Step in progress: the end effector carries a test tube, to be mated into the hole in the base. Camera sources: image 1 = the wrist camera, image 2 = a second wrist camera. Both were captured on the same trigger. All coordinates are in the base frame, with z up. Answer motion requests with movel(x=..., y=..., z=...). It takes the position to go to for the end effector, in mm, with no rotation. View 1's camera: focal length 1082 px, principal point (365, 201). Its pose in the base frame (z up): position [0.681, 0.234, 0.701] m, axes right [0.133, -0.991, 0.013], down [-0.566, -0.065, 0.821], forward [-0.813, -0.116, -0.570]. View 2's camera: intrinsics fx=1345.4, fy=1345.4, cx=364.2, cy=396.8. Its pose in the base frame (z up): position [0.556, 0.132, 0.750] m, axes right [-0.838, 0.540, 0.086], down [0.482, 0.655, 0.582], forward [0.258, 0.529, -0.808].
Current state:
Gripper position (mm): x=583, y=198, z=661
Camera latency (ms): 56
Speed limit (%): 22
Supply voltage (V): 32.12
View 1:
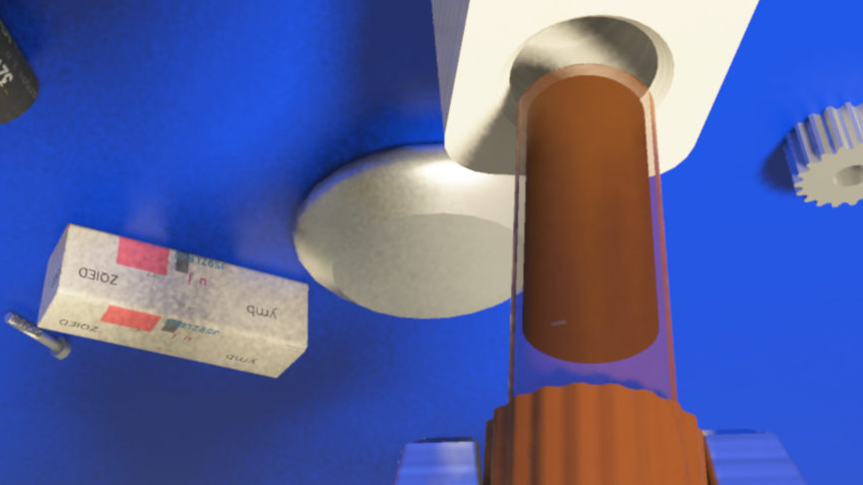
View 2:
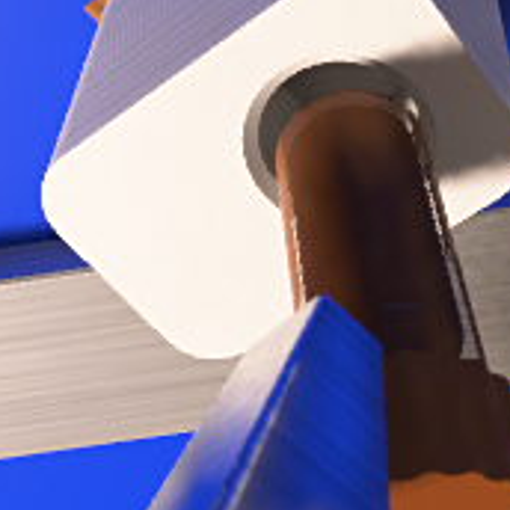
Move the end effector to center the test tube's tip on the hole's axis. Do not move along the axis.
movel(x=584, y=198, z=661)
